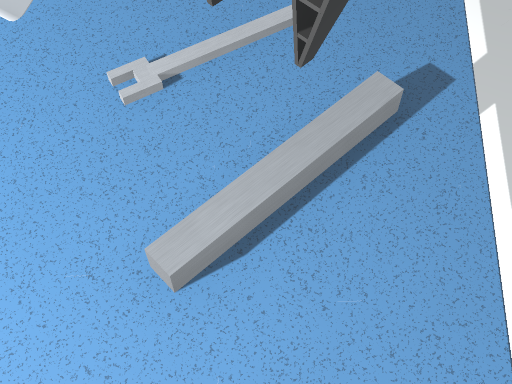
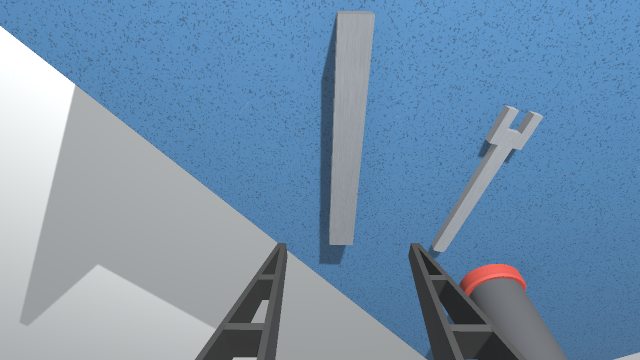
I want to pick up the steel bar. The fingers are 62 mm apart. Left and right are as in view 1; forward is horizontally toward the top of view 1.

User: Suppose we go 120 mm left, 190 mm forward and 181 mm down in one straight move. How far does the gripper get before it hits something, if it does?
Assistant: All the way
